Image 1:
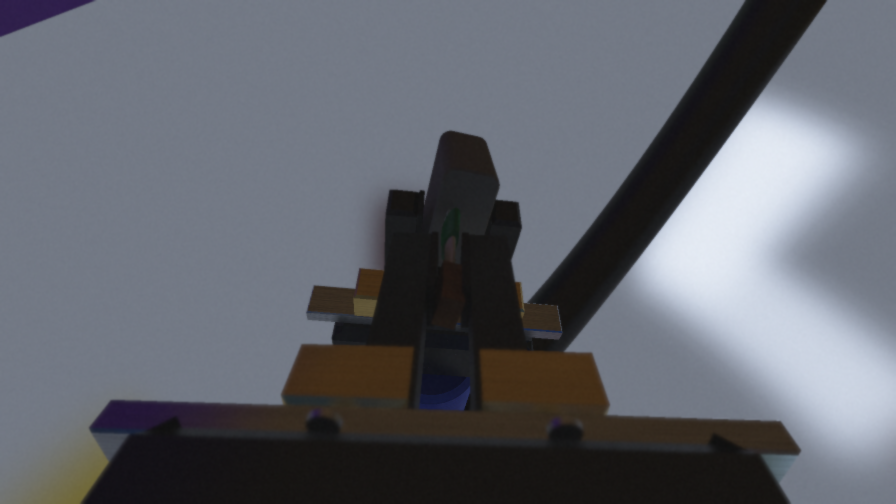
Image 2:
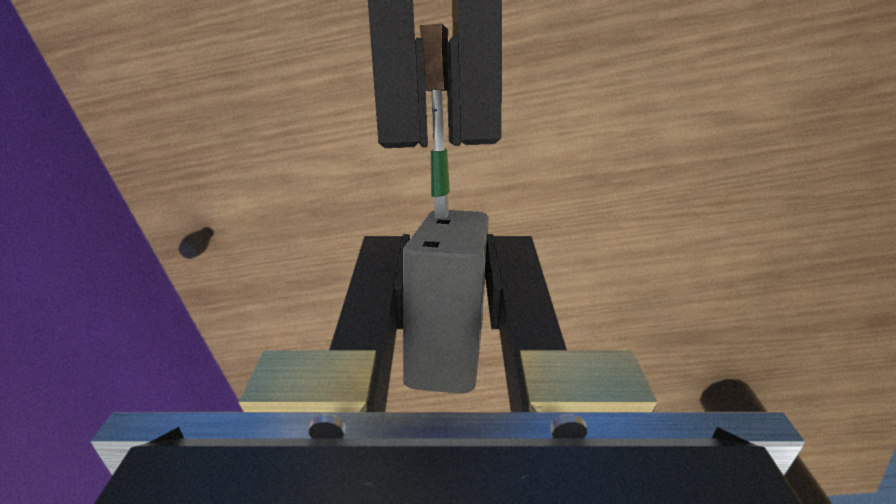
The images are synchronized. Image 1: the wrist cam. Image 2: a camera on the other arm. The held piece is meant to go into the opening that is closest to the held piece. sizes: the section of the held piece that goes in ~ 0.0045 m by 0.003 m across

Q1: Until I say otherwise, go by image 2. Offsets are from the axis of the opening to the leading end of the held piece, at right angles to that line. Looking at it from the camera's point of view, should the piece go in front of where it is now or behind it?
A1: front
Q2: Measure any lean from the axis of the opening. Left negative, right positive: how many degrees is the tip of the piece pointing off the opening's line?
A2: 4°
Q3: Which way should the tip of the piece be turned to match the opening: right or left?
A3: Left
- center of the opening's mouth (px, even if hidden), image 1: (452, 216)
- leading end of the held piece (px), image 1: (450, 215)
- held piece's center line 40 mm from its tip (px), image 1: (448, 298)
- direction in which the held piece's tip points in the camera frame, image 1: [0.02, -0.53, 0.85]
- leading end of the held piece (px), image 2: (441, 217)
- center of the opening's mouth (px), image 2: (443, 221)
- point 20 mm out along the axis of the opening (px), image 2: (445, 143)
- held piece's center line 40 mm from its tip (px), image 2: (435, 51)
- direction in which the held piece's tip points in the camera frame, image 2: [0.03, 0.96, 0.29]
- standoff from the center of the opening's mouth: 1.0 mm
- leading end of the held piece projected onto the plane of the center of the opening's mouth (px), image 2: (441, 220)
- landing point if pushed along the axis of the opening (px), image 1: (450, 213)
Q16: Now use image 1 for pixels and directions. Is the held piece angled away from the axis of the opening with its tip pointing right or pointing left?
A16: right
